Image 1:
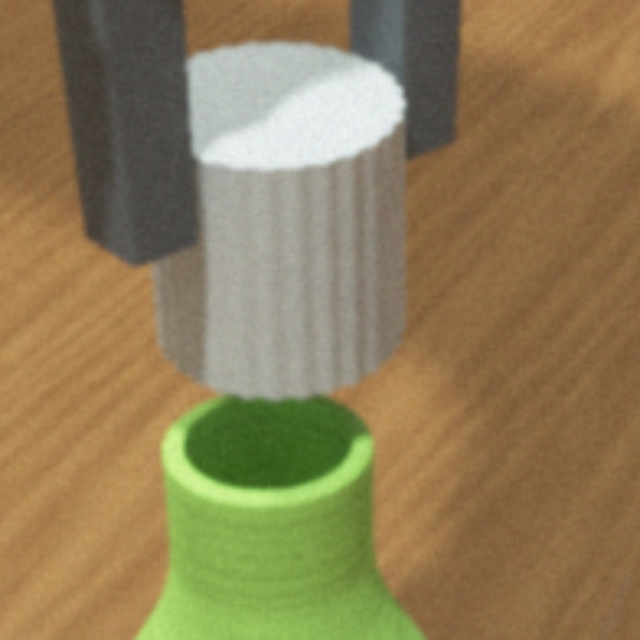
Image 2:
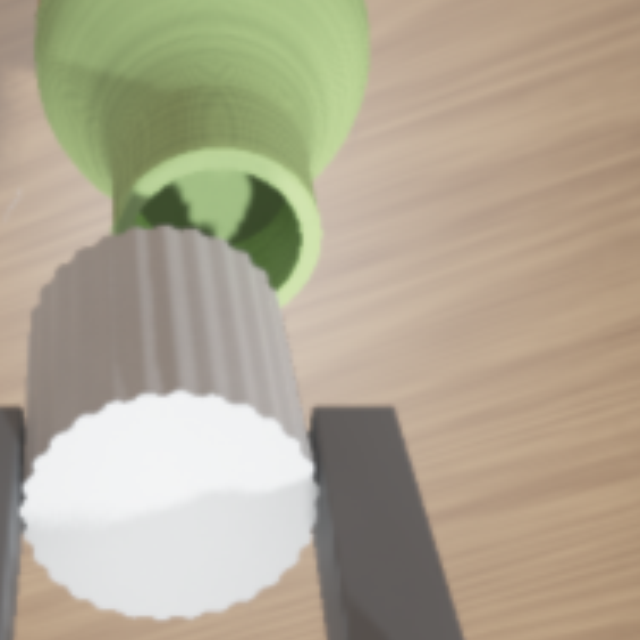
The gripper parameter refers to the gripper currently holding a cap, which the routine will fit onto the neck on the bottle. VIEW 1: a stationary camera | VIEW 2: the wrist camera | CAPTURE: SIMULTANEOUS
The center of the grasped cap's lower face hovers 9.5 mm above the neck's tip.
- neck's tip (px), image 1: (268, 441)
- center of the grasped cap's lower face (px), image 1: (281, 327)
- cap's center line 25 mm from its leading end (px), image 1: (274, 128)
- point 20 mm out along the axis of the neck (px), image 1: (262, 283)
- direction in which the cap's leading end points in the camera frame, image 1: [-0.04, 0.83, 0.56]
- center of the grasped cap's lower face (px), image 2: (156, 339)
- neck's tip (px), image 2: (216, 245)
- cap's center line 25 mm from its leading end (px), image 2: (168, 491)
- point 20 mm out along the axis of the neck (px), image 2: (225, 358)
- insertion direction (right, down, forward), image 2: [0.00, -0.68, 0.73]
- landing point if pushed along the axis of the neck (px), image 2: (155, 288)
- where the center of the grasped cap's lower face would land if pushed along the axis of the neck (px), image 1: (283, 399)
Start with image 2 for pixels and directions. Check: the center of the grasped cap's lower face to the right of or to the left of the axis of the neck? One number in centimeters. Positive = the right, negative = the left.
-0.69
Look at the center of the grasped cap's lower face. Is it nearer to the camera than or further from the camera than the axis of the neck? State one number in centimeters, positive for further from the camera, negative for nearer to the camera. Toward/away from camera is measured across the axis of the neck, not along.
0.51
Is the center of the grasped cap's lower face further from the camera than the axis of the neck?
yes
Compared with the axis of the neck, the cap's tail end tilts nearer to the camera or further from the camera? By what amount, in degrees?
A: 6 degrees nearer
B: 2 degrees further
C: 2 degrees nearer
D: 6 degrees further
C
